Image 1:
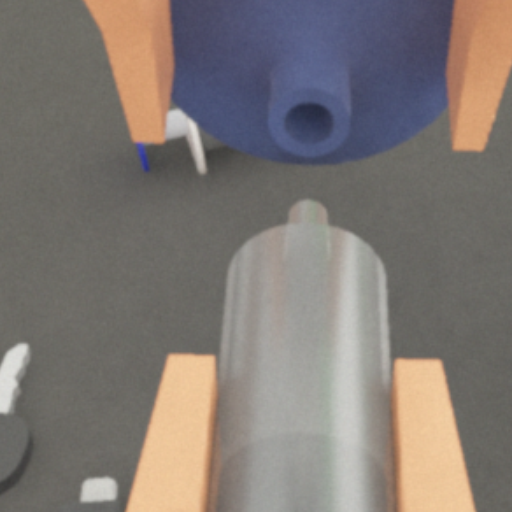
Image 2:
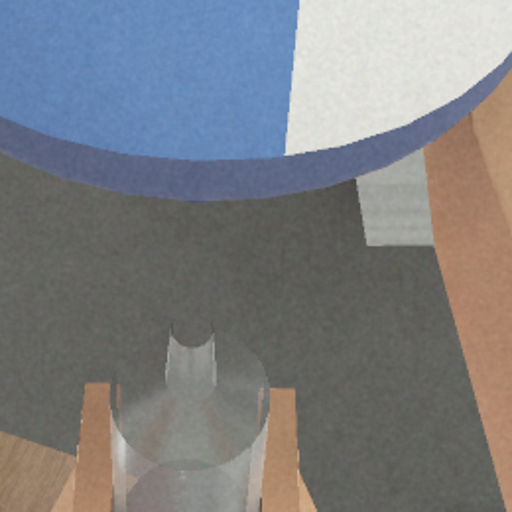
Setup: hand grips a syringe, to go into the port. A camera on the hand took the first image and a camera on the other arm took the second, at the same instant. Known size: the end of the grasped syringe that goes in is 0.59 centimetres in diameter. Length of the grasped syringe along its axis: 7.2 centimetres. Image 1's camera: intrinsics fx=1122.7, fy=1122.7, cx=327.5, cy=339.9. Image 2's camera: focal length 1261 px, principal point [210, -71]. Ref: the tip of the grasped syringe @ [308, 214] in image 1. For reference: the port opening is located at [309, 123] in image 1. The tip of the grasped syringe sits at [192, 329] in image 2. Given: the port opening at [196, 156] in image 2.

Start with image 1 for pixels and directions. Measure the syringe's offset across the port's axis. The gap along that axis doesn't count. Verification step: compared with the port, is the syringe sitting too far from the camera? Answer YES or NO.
NO

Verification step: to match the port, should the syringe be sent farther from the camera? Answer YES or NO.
YES
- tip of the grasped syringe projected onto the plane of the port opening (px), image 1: [310, 104]
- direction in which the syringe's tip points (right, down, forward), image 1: [0.00, -0.72, 0.70]
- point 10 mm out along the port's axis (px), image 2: [194, 220]
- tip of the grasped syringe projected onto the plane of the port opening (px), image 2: [196, 182]
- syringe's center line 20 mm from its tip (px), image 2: [188, 427]
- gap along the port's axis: 24.4 mm
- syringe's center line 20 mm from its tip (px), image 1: [305, 327]
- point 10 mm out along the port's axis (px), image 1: [308, 166]

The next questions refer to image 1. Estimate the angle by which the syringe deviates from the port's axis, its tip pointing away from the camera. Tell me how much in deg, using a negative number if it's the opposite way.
0

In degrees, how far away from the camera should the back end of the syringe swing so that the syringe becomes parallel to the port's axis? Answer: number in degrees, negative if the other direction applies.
0

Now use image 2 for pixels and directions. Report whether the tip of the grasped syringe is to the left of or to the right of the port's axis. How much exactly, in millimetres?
0.1 mm right
